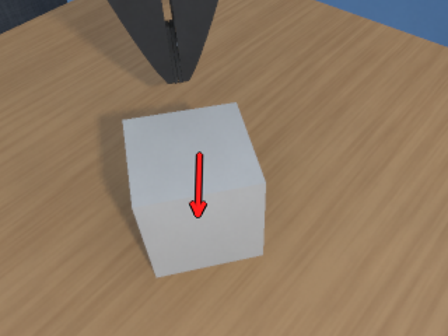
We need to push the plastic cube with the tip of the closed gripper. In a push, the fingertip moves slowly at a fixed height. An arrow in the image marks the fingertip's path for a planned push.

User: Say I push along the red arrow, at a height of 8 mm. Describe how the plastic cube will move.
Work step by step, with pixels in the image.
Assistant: The push goes from (199, 154) to (197, 214).
In the image, it goes mostly down.
The center of mass is at (196, 190). Projected to the push's height, it's at (199, 214).
The push's line passes through the center of mass.
Pushing down, through the center of mass, slides it with almost no turn.
Answer: It slides along with almost no turn.
